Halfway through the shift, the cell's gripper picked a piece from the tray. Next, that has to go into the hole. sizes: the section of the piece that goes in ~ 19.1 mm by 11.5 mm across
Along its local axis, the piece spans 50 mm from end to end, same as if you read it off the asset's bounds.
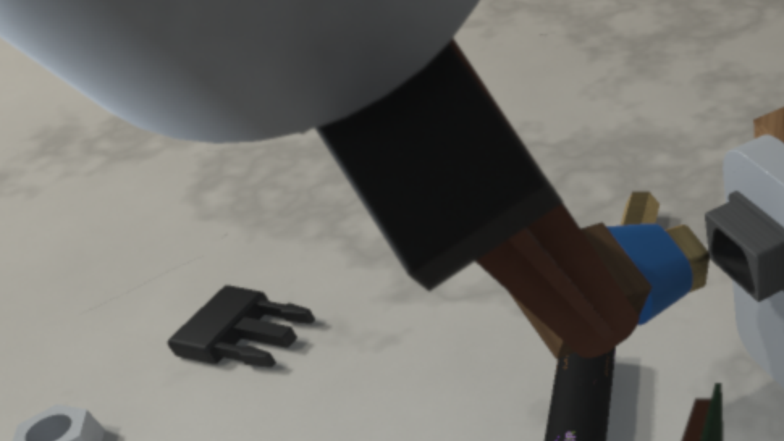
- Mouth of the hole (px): [731, 258]
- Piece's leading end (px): [692, 251]
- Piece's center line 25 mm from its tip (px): [619, 276]
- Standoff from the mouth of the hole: 7.4 mm
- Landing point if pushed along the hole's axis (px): [713, 240]
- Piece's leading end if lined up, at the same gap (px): [709, 268]
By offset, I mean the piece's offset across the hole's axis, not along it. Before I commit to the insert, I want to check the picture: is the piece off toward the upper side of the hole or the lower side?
It's off toward the upper side in the picture.
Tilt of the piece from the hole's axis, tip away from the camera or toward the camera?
Away
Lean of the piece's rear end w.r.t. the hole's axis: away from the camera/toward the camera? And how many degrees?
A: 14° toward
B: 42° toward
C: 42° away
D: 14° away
A
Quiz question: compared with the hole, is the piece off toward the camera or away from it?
Away from it
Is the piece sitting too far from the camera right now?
Yes
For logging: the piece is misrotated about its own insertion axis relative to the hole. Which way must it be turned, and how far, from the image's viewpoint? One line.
counterclockwise 20 degrees
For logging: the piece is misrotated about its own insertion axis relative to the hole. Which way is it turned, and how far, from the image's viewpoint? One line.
clockwise 20 degrees
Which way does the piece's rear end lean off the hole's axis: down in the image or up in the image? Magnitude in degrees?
Up, 5°
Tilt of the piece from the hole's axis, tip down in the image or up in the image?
Down
